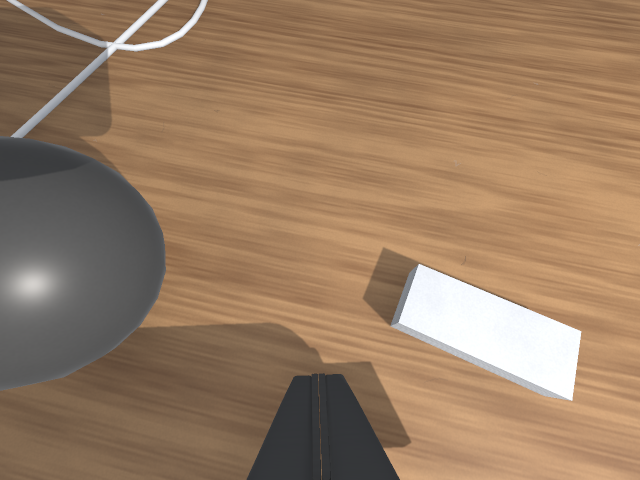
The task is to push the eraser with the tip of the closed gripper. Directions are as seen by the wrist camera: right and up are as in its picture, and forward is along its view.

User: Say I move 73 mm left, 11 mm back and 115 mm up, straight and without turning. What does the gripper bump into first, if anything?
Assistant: The ball

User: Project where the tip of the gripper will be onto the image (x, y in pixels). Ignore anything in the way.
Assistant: (84, 34)

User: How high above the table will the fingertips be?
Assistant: 58 mm
